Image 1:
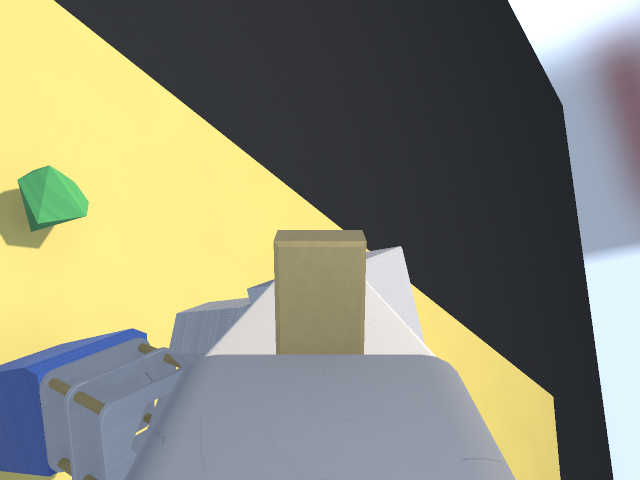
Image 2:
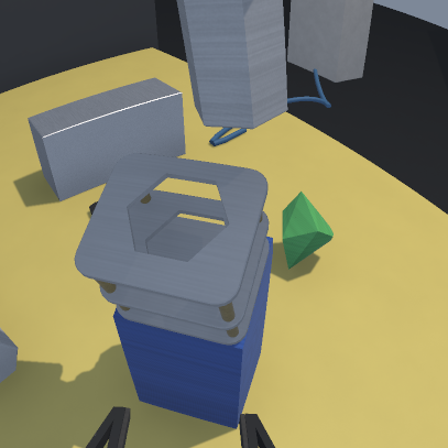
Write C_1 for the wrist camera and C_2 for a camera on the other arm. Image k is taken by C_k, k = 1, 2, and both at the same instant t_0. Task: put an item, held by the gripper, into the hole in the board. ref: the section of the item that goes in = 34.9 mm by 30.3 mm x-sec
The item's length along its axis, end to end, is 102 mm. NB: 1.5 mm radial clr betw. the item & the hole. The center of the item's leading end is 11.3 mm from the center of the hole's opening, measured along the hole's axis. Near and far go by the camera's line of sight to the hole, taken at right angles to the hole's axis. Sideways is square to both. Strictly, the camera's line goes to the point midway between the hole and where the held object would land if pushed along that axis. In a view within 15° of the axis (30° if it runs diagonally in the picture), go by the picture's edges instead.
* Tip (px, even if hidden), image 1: (199, 339)
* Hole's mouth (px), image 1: (166, 427)
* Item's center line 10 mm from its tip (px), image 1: (212, 339)
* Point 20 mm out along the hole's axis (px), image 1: (195, 442)
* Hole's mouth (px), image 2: (176, 214)
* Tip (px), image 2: (240, 109)
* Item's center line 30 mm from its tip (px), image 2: (232, 32)
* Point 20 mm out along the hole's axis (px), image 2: (163, 181)
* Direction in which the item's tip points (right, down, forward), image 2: [0.12, 0.59, 0.79]
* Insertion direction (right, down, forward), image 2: [0.13, 0.32, 0.94]
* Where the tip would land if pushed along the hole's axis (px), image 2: (242, 129)
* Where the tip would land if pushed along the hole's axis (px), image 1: (183, 333)
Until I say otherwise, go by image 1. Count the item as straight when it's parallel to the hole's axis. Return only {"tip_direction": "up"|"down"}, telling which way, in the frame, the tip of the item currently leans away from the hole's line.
{"tip_direction": "down"}
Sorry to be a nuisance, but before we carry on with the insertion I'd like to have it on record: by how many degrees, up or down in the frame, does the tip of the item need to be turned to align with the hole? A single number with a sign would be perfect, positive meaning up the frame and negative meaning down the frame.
+9.9°
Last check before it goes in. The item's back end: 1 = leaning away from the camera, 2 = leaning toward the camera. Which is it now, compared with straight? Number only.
2
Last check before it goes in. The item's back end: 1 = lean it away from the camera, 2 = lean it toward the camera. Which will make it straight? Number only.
1
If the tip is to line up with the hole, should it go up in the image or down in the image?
Down
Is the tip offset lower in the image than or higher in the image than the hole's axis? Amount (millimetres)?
Higher, 40.9 mm
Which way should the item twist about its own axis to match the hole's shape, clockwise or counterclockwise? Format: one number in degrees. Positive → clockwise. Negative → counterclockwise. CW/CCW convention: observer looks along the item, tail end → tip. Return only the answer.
1.0
